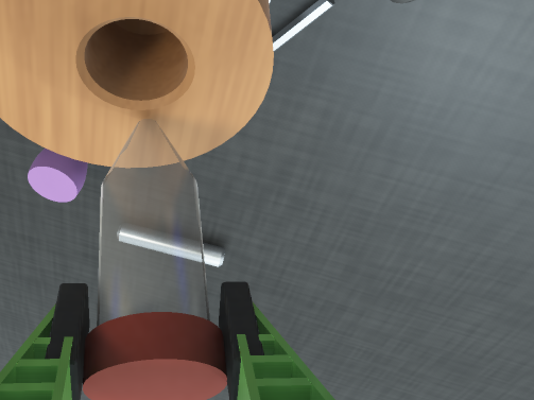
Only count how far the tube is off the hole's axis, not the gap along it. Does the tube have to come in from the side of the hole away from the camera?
Yes
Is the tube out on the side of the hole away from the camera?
Yes
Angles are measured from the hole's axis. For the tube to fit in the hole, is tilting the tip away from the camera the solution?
Yes
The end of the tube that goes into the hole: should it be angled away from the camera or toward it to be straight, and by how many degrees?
Away from the camera, 2°
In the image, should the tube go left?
Yes
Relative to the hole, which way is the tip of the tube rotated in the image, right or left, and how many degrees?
Left, 6 degrees
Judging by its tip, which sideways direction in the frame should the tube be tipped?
Right
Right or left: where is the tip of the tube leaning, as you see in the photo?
left
